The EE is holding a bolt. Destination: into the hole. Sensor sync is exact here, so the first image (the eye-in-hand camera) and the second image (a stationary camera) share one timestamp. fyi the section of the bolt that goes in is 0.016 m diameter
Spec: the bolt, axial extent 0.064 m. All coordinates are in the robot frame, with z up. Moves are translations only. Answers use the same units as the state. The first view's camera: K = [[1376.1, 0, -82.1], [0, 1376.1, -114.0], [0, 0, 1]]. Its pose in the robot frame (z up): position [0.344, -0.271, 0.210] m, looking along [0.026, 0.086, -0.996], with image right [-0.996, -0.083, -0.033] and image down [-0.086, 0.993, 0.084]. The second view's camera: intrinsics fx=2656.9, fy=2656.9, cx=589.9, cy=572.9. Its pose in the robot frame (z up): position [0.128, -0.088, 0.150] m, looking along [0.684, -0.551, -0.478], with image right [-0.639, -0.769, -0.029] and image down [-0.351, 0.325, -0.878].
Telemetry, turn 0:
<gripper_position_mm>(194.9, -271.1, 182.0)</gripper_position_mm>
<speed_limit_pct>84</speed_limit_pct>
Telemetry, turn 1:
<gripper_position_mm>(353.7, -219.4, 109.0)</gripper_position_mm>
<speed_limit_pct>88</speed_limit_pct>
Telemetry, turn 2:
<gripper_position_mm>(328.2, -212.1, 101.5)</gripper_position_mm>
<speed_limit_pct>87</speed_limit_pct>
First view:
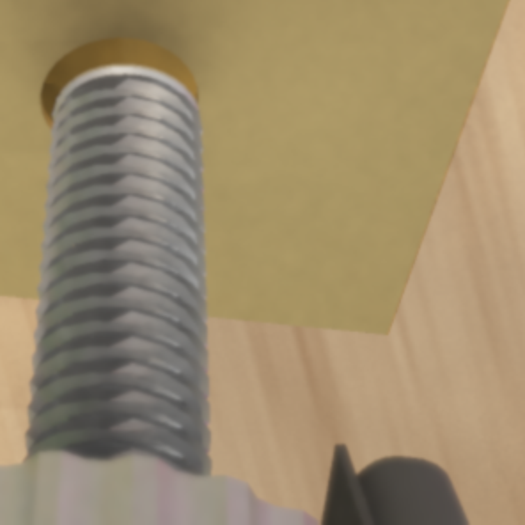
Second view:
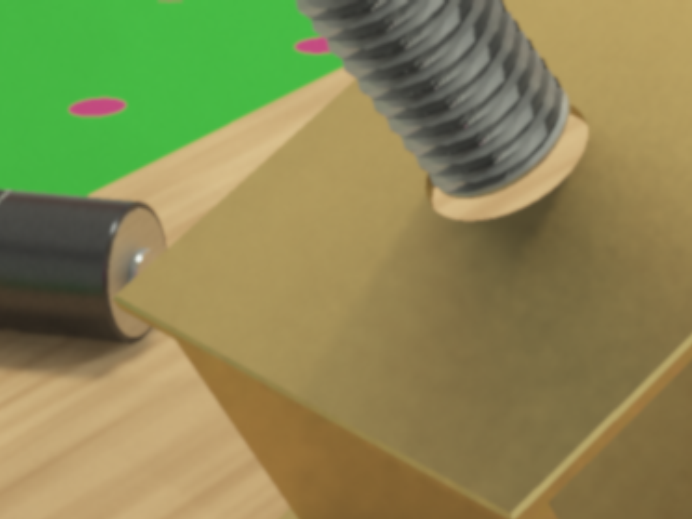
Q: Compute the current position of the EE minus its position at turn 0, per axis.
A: (133.3, 59.0, -80.5)
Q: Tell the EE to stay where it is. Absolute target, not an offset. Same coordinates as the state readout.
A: (328.2, -212.1, 101.5)
